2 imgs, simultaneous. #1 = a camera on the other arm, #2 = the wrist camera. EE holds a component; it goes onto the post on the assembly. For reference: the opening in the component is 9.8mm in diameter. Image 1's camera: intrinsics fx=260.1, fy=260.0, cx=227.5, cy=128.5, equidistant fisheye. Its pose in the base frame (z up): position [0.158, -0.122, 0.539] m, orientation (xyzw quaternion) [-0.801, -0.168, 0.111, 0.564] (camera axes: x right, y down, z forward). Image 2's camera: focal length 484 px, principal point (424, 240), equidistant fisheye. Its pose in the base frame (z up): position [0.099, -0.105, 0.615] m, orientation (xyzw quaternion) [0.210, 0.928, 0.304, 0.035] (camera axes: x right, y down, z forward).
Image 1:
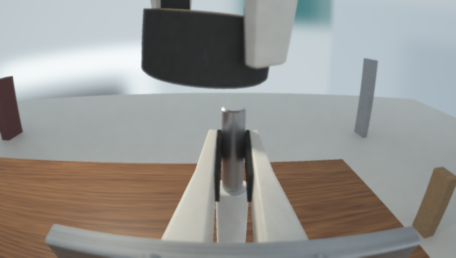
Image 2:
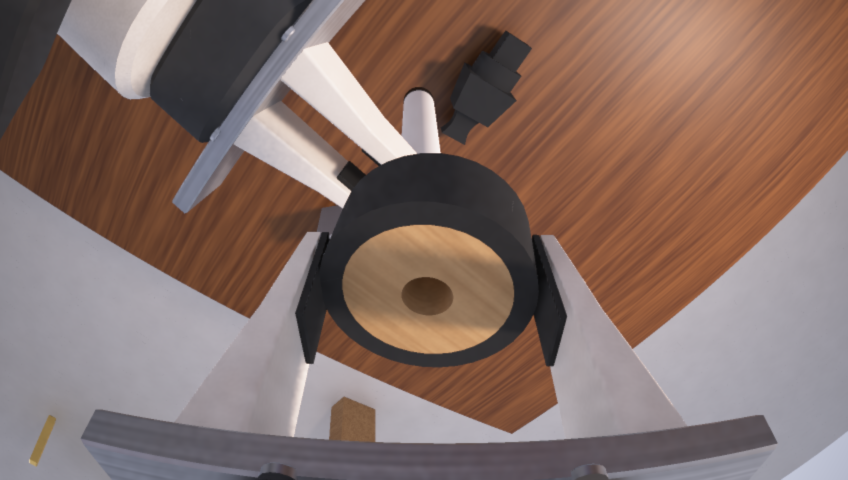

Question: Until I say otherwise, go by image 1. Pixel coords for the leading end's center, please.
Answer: (204, 70)
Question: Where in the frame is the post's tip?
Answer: (233, 107)
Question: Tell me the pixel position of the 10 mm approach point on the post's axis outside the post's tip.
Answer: (234, 80)
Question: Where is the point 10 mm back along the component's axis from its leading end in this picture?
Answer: (207, 40)
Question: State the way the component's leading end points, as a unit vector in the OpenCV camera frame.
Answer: [-0.12, 0.89, 0.44]
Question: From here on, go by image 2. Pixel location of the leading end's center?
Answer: (434, 237)
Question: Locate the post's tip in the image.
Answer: (423, 243)
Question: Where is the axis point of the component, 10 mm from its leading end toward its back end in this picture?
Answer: (431, 265)
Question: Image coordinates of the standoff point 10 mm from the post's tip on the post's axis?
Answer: (424, 266)
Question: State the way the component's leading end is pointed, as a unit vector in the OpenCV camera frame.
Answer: [0.09, -0.58, 0.81]
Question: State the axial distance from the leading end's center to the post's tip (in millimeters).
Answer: 15.1
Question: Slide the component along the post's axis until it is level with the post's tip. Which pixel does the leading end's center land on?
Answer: (432, 204)
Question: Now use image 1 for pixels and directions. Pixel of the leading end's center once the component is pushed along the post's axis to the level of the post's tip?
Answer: (205, 112)
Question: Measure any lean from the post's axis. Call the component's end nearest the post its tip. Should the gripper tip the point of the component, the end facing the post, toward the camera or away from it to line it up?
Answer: Toward the camera
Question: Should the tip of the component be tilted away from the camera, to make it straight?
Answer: No
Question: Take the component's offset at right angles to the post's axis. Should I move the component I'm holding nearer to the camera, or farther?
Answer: I should move it farther.
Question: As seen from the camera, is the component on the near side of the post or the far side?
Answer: near
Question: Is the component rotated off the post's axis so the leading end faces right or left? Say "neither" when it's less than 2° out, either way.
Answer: Left
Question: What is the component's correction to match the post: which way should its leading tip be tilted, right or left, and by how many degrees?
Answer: Right, 6 degrees
